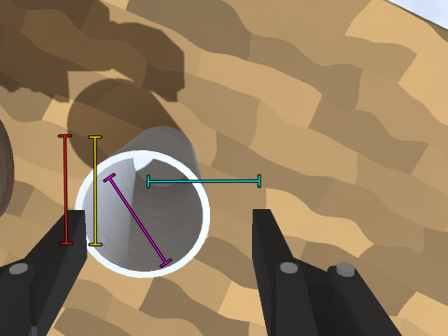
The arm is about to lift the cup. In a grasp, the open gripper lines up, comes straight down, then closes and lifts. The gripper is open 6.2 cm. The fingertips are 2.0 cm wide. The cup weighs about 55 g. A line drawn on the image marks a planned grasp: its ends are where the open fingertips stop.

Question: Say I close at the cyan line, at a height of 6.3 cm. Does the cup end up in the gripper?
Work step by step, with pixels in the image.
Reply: Open fingertips: [148, 181] and [259, 181]
Way in: clear.
The fingers overlap it by 3.0 cm from their tips.
Width at the pads: 1.1 cm
Once gripped, the pads press on it about 10° from head-on.
Weight: about 55 g
Center of mass: [154, 180], 2.9 cm horizontally from the middle of where it's gripped
The pads can hold that.
Answer: Yes
